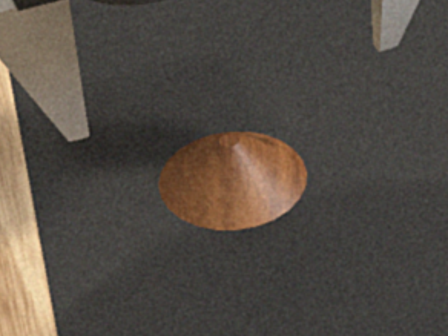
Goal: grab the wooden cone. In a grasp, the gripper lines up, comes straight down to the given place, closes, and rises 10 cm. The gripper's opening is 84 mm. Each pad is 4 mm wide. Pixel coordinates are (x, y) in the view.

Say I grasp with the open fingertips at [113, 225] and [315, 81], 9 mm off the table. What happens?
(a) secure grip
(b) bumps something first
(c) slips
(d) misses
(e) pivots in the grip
c
